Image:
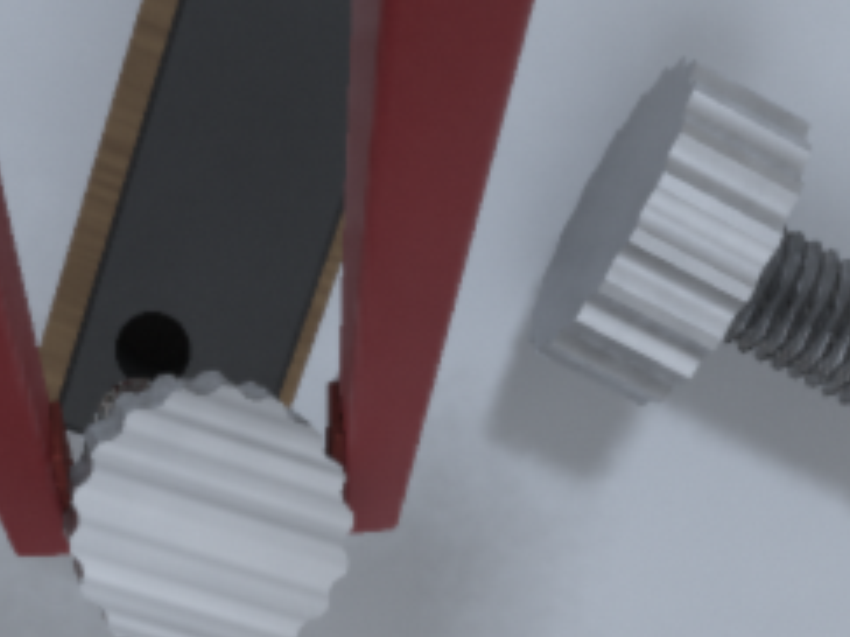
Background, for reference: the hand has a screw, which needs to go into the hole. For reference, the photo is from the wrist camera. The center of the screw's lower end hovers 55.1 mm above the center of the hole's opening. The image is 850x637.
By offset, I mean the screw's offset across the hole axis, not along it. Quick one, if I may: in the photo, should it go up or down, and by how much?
Up, 1.8 mm
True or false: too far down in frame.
True
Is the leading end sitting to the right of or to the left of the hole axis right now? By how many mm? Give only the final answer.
Left, 0.6 mm
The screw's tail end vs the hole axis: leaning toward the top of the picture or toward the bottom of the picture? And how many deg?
0°
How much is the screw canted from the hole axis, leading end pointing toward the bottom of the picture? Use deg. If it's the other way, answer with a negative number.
0
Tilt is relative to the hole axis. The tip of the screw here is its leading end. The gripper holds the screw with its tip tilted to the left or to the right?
The tip is tilted to the left.
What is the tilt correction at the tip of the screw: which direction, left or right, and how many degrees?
Right, 7°
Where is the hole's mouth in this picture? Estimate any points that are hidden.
(152, 350)
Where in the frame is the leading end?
(138, 421)
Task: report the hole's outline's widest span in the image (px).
78 px
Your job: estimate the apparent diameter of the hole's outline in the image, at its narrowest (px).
75 px
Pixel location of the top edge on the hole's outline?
(152, 311)
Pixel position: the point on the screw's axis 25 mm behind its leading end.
(163, 458)
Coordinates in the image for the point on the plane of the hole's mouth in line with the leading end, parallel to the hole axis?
(148, 363)
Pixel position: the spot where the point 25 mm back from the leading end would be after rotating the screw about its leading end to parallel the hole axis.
(131, 459)
